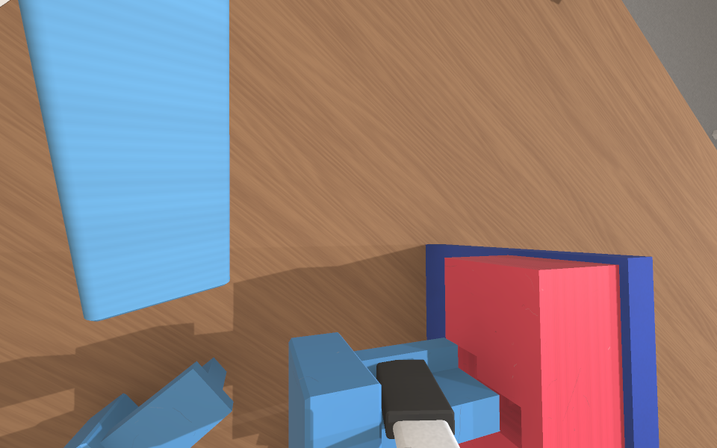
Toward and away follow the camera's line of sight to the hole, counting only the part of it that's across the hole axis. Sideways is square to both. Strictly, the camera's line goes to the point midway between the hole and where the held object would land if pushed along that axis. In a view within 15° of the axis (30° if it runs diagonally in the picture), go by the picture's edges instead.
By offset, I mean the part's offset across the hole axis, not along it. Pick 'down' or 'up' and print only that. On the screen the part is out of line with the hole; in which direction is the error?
up
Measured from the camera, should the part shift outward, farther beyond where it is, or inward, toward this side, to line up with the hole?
Outward
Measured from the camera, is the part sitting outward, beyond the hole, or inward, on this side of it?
Inward
